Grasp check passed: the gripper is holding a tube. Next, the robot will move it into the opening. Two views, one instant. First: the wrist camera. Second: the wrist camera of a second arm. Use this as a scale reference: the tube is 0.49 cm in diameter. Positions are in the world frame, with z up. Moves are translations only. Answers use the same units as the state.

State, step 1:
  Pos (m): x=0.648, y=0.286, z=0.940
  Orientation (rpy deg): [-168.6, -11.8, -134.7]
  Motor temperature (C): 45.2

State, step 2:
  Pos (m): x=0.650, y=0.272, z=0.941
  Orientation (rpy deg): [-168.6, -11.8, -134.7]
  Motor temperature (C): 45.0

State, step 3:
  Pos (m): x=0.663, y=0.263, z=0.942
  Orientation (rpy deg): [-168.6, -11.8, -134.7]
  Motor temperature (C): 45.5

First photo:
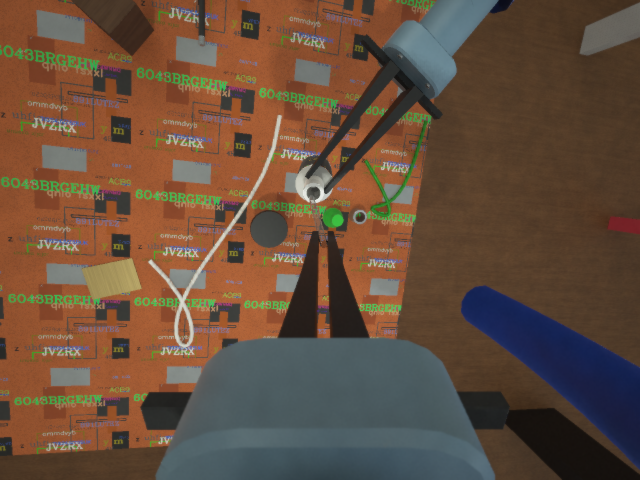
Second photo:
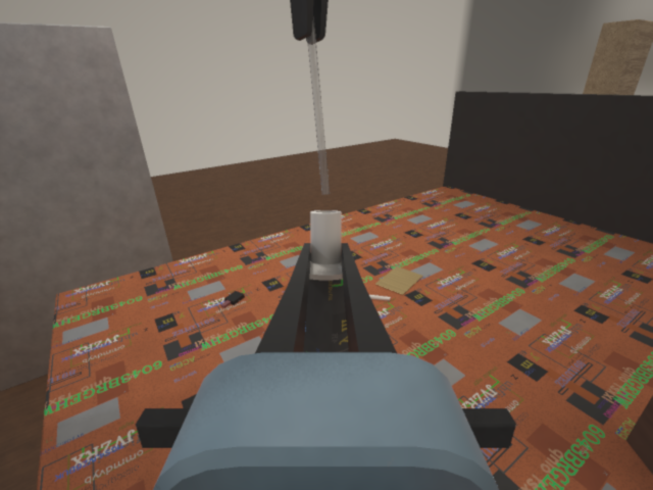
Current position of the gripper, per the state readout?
x=0.663, y=0.263, z=0.942

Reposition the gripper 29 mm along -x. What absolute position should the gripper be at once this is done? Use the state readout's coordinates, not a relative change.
x=0.634, y=0.263, z=0.942

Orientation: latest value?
[-168.6, -11.8, -134.7]
